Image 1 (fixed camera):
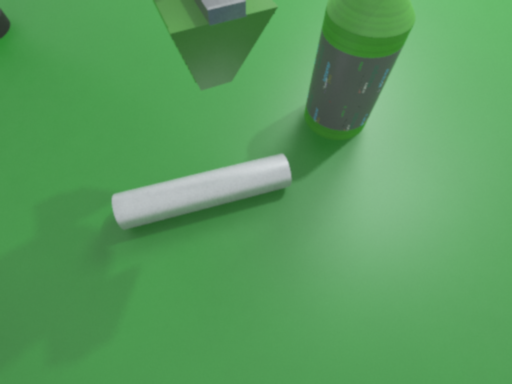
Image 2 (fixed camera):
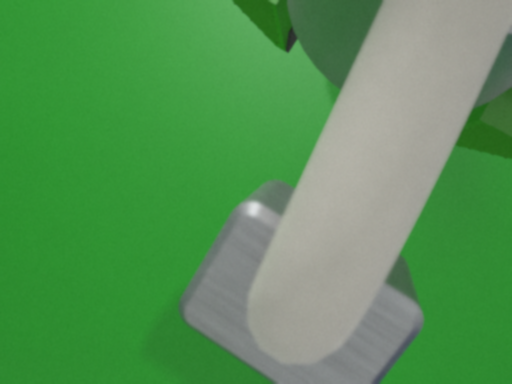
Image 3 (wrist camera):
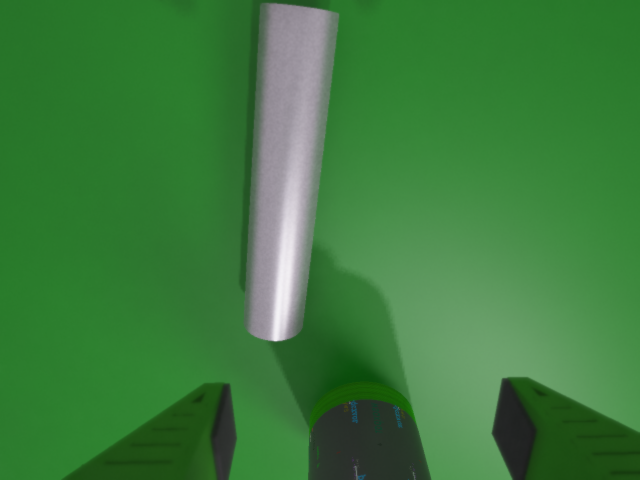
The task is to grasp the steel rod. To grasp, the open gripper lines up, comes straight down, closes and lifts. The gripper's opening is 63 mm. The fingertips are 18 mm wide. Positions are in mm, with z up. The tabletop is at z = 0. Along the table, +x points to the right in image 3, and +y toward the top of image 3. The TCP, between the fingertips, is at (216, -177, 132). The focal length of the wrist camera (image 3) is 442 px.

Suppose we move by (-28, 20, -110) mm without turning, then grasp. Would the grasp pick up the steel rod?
No.
